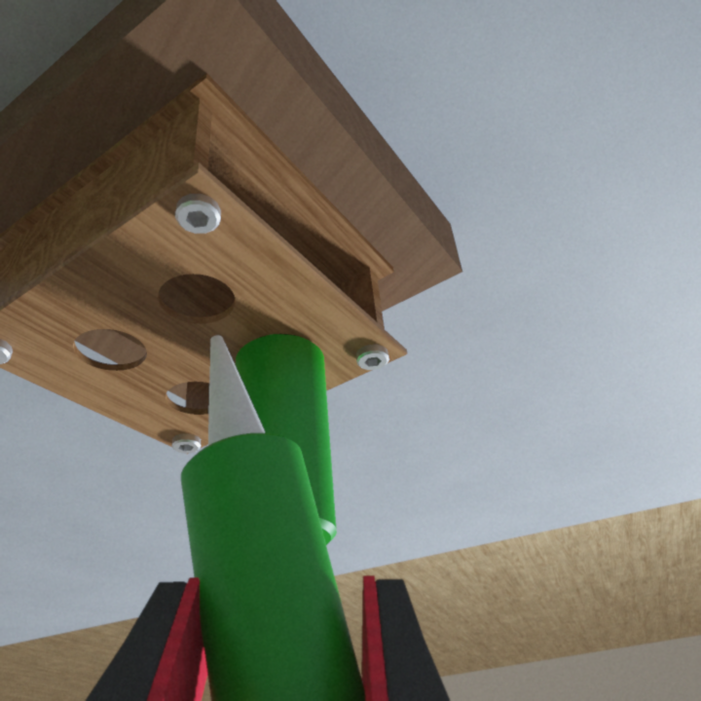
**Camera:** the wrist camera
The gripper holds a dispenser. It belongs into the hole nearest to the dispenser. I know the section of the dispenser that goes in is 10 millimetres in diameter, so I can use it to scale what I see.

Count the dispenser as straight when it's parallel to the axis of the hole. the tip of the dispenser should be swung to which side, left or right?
right

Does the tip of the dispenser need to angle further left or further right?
Further right
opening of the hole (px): x=197, y=299
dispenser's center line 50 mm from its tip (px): x=277, y=640
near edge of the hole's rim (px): x=198, y=274
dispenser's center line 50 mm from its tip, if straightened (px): x=200, y=655
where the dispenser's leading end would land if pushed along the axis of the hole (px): x=218, y=296
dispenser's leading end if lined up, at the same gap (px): x=193, y=342
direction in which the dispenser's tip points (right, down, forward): [-0.27, -0.77, 0.57]
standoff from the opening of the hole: 10 mm

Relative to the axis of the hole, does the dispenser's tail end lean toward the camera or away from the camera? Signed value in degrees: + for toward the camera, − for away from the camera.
2

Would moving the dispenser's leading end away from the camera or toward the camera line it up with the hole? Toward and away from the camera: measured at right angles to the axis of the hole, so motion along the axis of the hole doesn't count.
away
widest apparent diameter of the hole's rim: 78 px
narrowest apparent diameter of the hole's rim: 49 px
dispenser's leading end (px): x=216, y=339
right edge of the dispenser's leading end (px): x=222, y=338
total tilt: 11 deg
